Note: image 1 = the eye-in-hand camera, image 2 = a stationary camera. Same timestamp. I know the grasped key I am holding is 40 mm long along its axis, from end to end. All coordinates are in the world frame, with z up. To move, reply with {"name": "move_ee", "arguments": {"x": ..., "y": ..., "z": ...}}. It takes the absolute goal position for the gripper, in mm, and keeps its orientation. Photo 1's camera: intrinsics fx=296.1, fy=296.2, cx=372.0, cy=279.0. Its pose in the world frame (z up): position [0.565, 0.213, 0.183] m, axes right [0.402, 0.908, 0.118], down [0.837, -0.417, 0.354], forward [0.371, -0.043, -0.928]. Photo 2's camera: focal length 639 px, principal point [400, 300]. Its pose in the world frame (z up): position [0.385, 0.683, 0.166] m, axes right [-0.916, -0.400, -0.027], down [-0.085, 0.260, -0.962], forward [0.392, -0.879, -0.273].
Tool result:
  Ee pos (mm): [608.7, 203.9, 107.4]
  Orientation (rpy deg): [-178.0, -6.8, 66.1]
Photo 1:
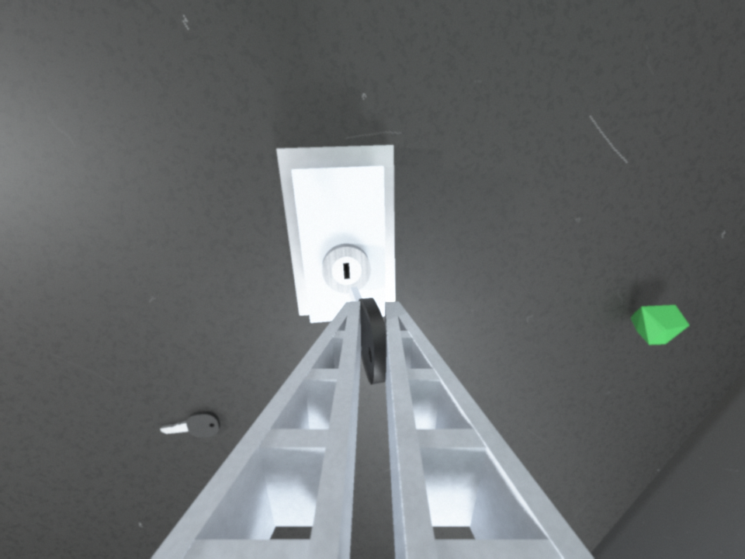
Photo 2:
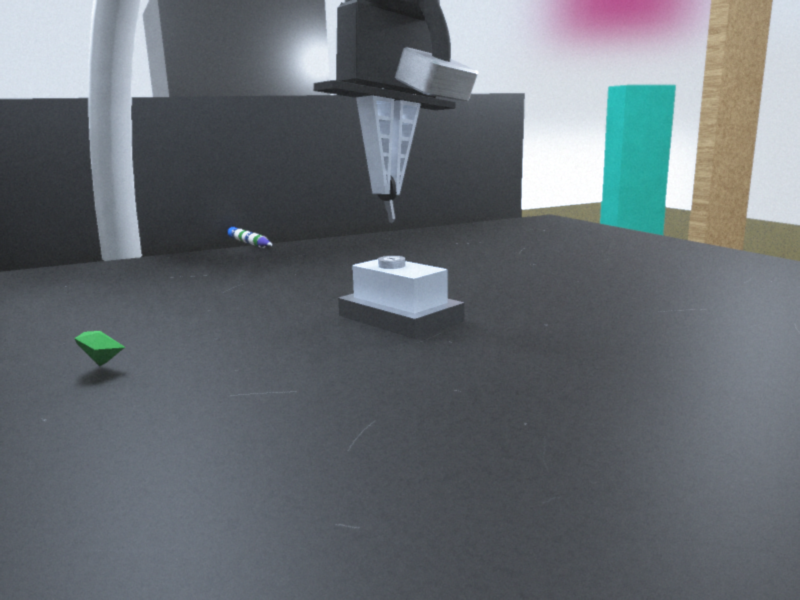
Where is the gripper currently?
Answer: [608.7, 203.9, 107.4]
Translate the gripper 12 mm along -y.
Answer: {"name": "move_ee", "arguments": {"x": 608.7, "y": 191.9, "z": 107.4}}
